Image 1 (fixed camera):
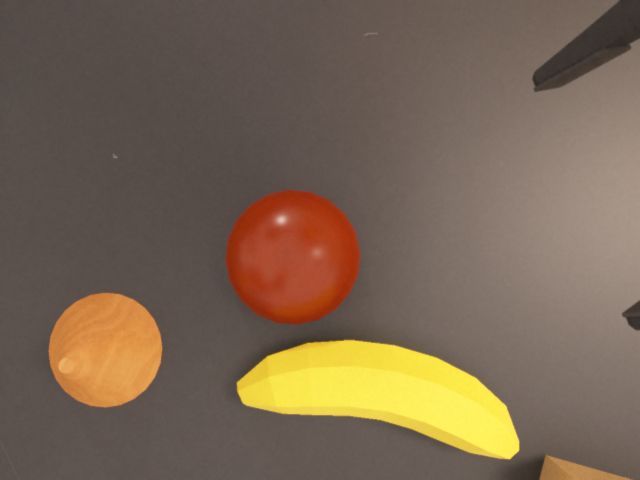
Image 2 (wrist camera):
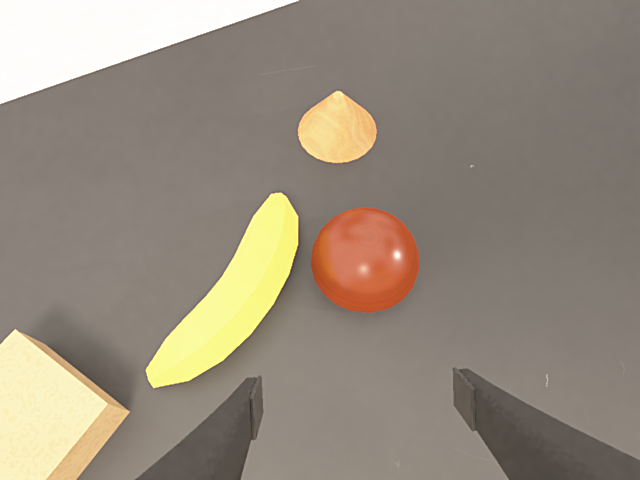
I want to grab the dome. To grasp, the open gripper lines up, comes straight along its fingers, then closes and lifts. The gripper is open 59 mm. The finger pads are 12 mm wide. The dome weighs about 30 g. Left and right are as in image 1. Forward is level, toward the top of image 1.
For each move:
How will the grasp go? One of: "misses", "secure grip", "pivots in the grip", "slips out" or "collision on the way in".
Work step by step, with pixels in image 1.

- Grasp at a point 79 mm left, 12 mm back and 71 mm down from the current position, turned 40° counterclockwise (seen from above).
Open fingertips: (233, 213) and (357, 285)
Their height above the table: 12 mm
Way in: clear.
The fingers overlap it by 17 mm from their tips.
Width at the pads: 51 mm
Once gripped, the pads press on it about 25° from head-on.
Weight: about 30 g
Center of mass: (292, 256)
The pads can hold that.
Answer: secure grip
